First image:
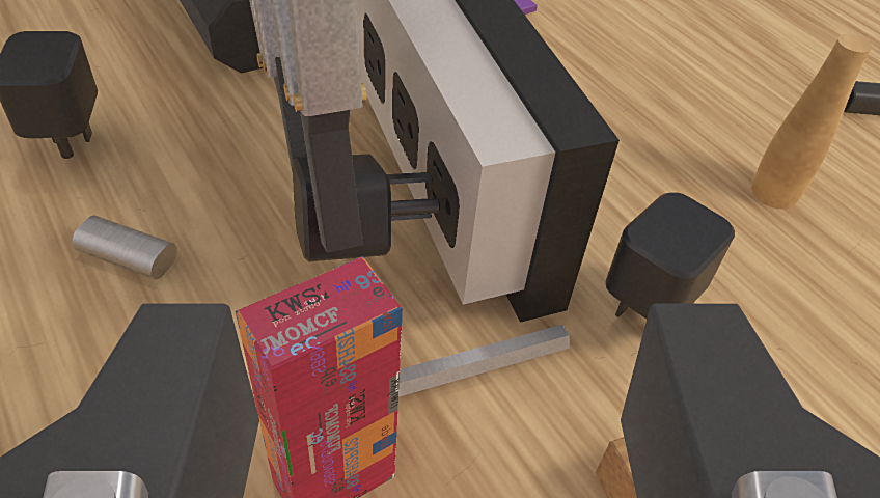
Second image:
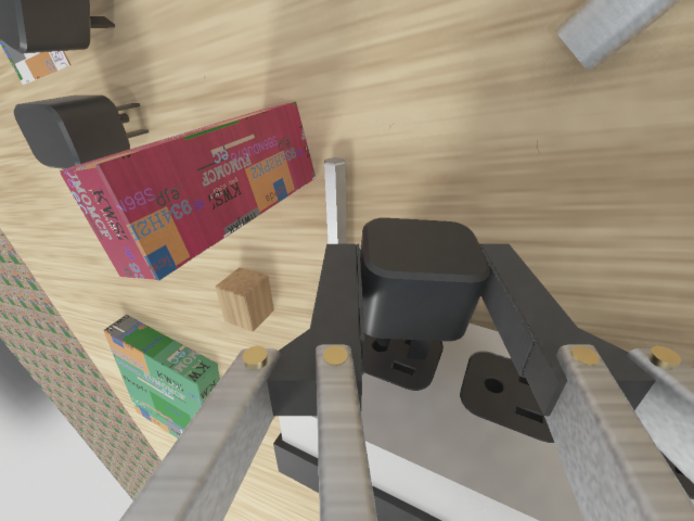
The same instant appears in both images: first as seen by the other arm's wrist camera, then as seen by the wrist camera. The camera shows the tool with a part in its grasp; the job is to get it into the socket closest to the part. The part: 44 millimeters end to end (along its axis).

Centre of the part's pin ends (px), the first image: [433, 199]
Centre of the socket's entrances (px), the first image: [441, 194]
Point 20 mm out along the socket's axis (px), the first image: [382, 206]
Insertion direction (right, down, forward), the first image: [0.94, -0.21, 0.27]
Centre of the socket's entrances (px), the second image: [395, 350]
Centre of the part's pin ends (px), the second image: [399, 342]
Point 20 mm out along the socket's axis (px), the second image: [400, 307]
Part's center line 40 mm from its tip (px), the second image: [421, 255]
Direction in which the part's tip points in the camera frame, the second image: [-0.07, 0.77, 0.64]
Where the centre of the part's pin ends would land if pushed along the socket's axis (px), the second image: [398, 346]
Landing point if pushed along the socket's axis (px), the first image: [440, 198]

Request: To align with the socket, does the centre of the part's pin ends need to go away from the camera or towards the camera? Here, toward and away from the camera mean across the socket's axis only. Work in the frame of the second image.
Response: Towards

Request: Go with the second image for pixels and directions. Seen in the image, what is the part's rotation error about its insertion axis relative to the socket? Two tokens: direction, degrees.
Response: anticlockwise 26

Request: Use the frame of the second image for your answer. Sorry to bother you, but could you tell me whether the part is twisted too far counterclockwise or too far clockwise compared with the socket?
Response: Counterclockwise

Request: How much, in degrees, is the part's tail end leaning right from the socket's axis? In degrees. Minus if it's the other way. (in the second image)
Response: 5

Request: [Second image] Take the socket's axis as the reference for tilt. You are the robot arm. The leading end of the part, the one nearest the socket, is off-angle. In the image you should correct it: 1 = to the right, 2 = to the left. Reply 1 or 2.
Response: 1

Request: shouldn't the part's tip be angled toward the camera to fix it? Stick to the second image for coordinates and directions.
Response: yes

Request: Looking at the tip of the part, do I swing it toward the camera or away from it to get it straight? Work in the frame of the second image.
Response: Toward
